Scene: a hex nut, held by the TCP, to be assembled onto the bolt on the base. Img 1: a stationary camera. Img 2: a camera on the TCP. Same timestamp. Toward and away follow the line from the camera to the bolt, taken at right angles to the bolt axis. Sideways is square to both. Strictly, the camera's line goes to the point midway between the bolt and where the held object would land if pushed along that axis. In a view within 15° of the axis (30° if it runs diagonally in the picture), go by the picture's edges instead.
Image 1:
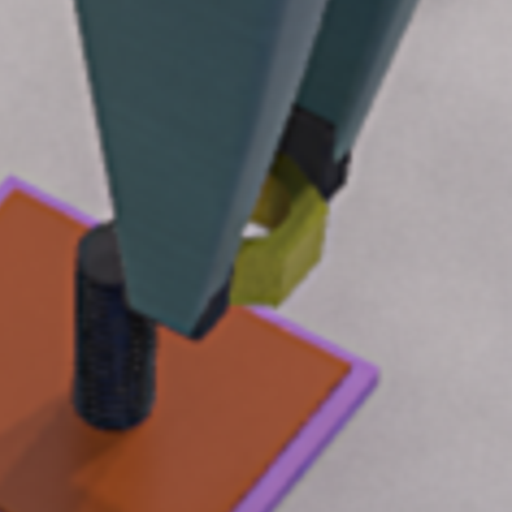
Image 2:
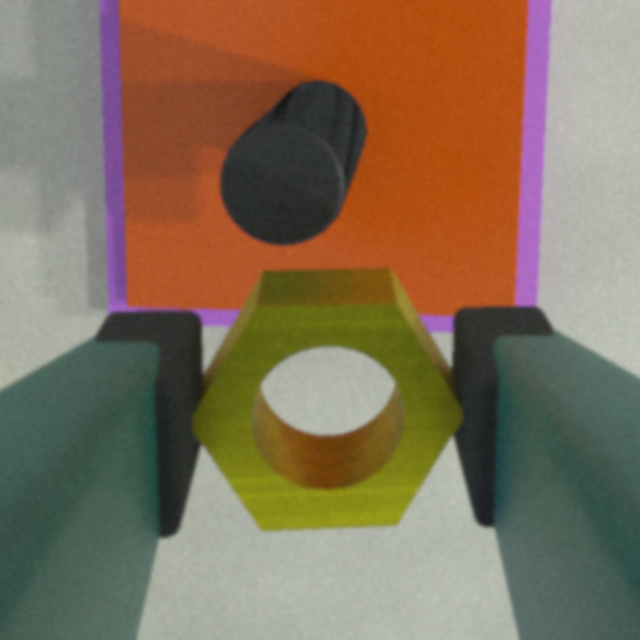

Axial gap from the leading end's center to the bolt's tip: 5.1 mm
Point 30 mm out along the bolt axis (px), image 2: (215, 285)
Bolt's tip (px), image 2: (281, 186)
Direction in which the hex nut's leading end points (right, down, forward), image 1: [-0.02, 0.64, 0.77]

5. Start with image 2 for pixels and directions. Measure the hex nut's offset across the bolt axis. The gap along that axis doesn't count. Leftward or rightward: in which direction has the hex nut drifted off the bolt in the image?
Rightward

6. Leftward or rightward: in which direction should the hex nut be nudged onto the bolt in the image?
Leftward
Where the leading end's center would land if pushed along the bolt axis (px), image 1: (236, 278)
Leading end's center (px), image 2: (328, 370)
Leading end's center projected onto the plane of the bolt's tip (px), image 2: (333, 350)
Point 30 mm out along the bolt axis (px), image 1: (123, 106)
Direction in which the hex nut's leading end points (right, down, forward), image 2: [-0.09, -0.20, 0.98]

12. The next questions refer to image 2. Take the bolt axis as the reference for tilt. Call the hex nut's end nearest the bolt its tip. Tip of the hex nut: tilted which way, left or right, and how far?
5° to the left

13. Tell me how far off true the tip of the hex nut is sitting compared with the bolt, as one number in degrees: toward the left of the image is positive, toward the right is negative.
5°
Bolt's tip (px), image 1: (118, 250)
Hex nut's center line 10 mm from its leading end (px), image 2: (328, 418)

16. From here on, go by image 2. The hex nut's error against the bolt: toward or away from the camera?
Away

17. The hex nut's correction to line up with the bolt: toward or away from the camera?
Toward
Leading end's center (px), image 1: (238, 255)
